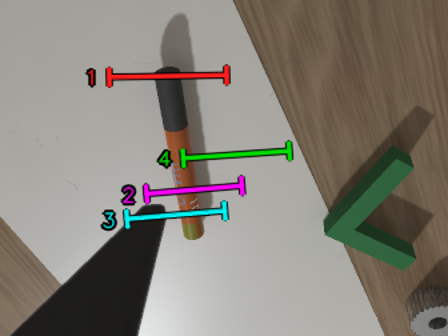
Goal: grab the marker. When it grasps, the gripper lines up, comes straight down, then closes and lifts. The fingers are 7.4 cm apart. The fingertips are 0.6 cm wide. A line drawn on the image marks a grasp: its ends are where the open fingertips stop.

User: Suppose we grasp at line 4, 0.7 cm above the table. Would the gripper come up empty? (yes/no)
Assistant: yes
